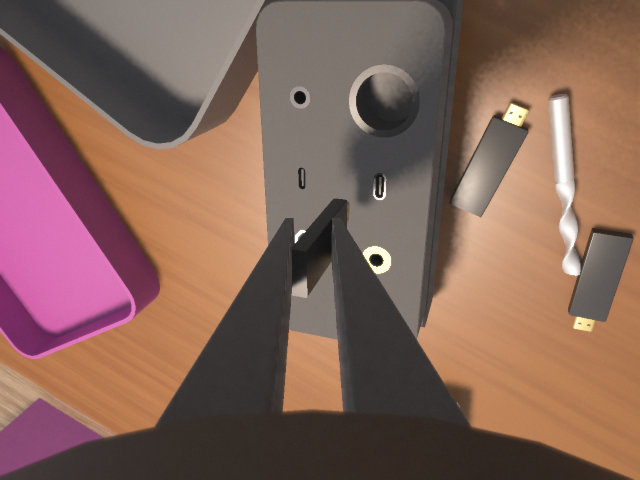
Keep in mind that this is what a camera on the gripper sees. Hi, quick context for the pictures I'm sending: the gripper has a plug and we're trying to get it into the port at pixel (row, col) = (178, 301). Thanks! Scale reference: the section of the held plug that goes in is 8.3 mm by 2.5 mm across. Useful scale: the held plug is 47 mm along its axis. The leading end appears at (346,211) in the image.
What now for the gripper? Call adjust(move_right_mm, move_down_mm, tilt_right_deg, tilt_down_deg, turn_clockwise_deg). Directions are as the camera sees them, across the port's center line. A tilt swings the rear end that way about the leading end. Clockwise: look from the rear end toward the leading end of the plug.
adjust(-20.5, -6.3, 0, 0, 0)

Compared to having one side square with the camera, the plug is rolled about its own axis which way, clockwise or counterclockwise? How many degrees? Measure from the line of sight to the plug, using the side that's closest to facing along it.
33° counterclockwise

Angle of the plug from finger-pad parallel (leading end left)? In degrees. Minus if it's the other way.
-19

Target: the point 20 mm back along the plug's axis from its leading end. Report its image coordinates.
(328,234)

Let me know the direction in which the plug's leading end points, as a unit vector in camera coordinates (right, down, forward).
[0.33, -0.42, 0.84]

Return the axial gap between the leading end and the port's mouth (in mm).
10

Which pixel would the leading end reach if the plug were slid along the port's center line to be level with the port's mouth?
(353,200)

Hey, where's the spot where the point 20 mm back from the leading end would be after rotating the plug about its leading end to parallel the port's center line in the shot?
(328,234)

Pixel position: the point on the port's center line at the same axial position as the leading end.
(291,187)
